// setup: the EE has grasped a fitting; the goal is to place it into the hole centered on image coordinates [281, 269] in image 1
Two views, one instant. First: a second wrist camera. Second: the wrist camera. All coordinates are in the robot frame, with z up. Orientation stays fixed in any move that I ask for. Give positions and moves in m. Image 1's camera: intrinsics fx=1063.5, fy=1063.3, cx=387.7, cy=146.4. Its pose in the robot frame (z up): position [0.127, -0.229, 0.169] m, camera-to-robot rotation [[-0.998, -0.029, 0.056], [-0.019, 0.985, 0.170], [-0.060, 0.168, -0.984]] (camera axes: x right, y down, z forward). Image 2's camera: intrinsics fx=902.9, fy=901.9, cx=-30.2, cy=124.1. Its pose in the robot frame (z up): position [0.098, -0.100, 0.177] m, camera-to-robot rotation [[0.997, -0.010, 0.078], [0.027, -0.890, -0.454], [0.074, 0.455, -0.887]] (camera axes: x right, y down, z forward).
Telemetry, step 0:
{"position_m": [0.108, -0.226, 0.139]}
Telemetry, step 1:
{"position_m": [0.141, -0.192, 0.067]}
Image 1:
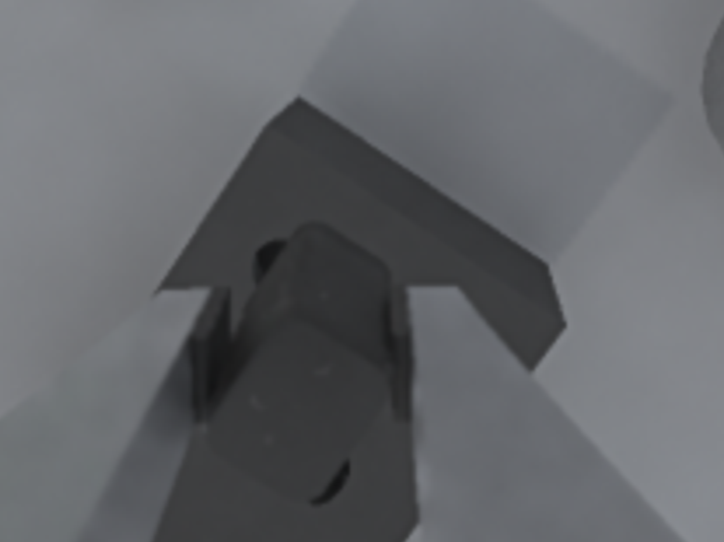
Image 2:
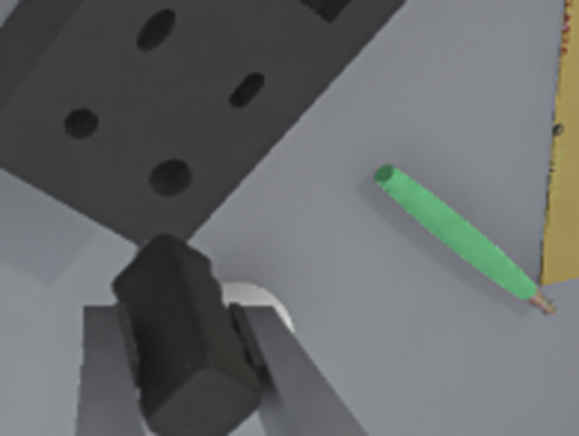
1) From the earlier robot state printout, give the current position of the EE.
[0.141, -0.192, 0.067]
